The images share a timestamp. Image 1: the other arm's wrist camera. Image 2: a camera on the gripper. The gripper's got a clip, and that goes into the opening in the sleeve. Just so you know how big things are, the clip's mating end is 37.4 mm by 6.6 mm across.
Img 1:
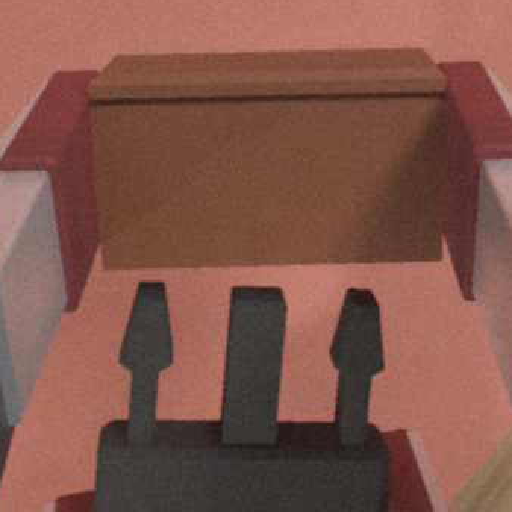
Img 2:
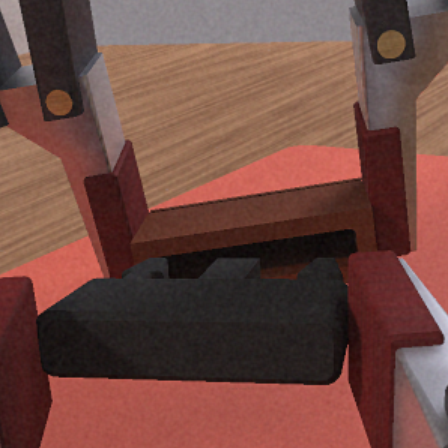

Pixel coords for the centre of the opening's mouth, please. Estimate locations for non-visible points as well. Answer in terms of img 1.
(273, 242)

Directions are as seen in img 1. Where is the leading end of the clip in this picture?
(259, 293)

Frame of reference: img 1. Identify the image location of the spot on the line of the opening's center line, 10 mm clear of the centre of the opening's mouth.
(275, 308)

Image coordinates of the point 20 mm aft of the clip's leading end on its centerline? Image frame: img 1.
(247, 427)

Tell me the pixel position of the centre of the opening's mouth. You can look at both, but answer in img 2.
(254, 261)

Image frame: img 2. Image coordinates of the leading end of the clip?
(240, 275)

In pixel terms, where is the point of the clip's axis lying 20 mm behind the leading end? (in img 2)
(216, 305)

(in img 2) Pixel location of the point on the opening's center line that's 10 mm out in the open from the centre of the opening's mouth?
(252, 279)

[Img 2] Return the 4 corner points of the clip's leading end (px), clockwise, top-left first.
(147, 257), (336, 257), (336, 294), (149, 292)

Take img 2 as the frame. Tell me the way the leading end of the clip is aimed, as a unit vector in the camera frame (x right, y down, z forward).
[0.21, -0.25, 0.94]

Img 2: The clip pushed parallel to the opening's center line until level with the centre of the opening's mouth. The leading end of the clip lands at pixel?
(242, 262)

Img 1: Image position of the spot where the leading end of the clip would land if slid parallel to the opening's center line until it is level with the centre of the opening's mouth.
(257, 243)

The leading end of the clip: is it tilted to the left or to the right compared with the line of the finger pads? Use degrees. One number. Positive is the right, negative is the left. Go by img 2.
13

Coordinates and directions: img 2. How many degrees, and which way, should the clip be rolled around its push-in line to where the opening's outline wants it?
7° counterclockwise.

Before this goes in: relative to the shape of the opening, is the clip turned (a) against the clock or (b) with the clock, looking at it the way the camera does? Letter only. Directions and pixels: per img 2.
b

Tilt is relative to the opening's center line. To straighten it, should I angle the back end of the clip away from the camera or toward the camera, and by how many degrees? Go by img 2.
Away from the camera, 4 degrees

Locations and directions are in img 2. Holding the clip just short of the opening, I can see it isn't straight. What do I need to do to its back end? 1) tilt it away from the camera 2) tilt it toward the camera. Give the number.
1

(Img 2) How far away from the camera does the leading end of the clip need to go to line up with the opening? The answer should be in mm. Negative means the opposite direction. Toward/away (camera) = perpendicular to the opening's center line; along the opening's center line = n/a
-0.5

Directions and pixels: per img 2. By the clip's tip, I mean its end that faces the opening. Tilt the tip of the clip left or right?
Left

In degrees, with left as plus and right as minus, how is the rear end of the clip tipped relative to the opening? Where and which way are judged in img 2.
+8°

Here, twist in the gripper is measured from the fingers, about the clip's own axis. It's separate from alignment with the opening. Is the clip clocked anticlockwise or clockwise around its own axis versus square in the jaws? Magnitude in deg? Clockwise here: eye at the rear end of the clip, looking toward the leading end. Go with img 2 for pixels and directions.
Clockwise, 1°
